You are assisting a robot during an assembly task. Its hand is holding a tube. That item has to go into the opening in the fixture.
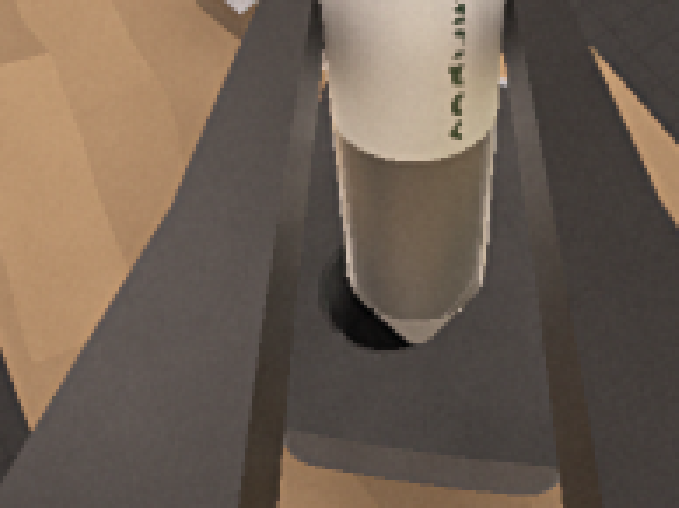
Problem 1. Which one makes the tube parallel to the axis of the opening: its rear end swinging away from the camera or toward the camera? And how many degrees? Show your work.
If it were straight, the tube would be seen about 17° from end-on
It's seen about 33° from end-on
Its rear end leans 33 - 17 = 16° away from the camera, so its tip points toward the camera
Final answer: 16 deg toward
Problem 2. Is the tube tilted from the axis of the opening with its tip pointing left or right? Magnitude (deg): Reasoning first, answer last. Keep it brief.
Tip at x=417, y=330
50 mm back along its center line: x=415, y=184
If it were straight, that would be at x=425, y=247
The difference has a component of 10.4 px left
At about 5.59 px/mm, that's 10.4 / 5.59 = 1.9 mm
Its rear end leans asin(1.9 / 50) = 2° that way, so its tip points right
Final answer: 2 deg right
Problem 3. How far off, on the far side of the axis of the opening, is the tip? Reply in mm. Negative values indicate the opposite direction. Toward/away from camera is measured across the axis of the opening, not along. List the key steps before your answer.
Tip at x=417, y=330, opening at x=386, y=290
Gap along the axis ≈ 8.2 mm
Pushed straight in, it lands at x=416, y=340
Its miss has a component of 49.0 px toward the camera
Scale that way ≈ 3.88 px/mm
Offset = 49.0 / 3.88 = 12.6 mm
Final answer: -12.6
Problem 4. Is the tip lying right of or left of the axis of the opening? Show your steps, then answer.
Tip at x=417, y=330, opening at x=386, y=290
Gap along the axis ≈ 8.2 mm
Pushed straight in, it lands at x=416, y=340
Its miss has a component of 31.9 px right
Scale that way ≈ 4.19 px/mm
Offset = 31.9 / 4.19 = 7.6 mm
Final answer: right
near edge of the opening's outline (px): x=384, y=349
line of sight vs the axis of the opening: 20 deg
